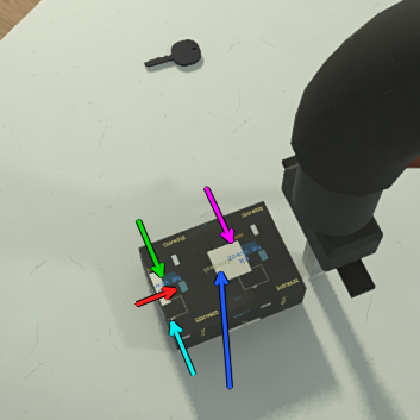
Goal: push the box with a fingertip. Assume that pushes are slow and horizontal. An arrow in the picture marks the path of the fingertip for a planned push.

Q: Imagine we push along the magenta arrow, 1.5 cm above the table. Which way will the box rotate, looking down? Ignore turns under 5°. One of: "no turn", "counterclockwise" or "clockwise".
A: clockwise
